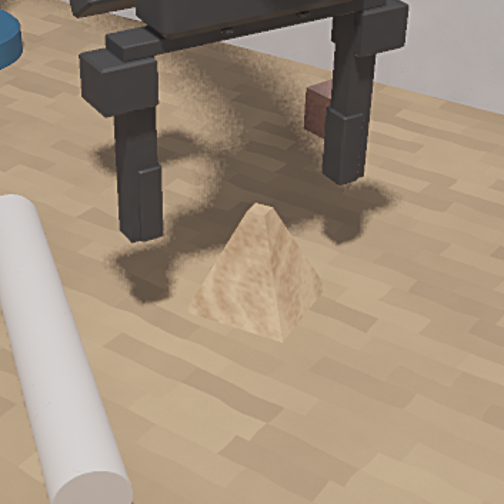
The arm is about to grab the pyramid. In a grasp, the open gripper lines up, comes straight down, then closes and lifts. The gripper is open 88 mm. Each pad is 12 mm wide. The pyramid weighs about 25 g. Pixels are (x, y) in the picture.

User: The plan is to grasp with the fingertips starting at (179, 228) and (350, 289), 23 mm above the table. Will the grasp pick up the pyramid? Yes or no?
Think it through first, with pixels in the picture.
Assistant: Way in: clear.
The fingers overlap it by 23 mm from their tips.
Width at the pads: 28 mm
Once gripped, the pads press on it about 25° from head-on.
Weight: about 25 g
Center of mass: (257, 273), 1 mm horizontally from the middle of where it's gripped
The pads can hold that.
Answer: Yes
